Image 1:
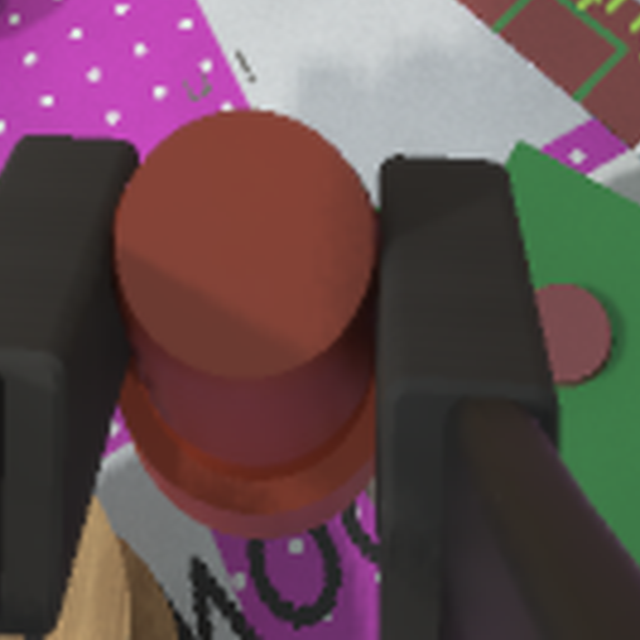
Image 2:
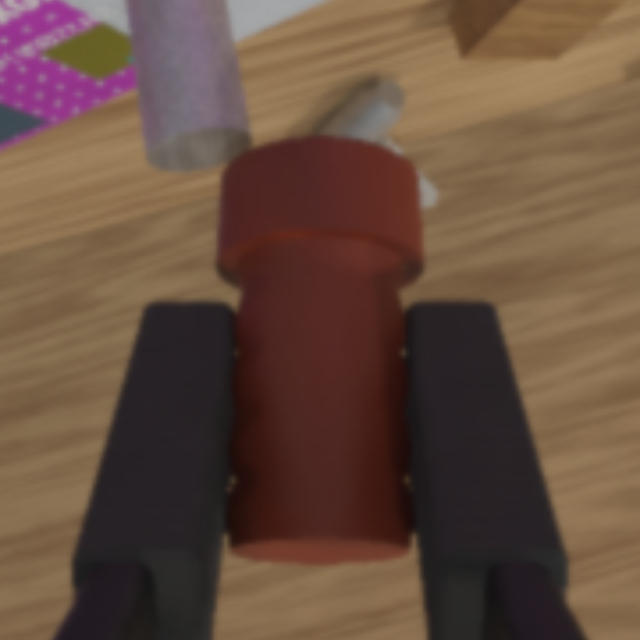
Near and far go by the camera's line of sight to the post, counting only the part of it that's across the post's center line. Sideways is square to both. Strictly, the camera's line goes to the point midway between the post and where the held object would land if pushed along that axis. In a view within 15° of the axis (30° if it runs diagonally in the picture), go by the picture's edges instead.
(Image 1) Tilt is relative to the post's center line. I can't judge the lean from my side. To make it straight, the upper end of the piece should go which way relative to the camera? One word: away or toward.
away

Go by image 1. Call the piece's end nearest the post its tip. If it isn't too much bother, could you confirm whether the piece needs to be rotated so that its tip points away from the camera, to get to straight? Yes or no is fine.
No

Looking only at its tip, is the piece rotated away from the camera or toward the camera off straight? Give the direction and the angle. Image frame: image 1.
Away from the camera, 11°

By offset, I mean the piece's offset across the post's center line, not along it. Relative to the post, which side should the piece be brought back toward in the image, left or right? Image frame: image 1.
Right

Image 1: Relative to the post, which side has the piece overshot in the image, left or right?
Left

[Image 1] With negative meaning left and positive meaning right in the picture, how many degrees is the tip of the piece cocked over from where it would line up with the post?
-7°

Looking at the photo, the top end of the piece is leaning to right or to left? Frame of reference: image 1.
right

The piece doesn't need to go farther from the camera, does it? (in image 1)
No, it doesn't.

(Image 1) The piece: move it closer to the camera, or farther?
Closer
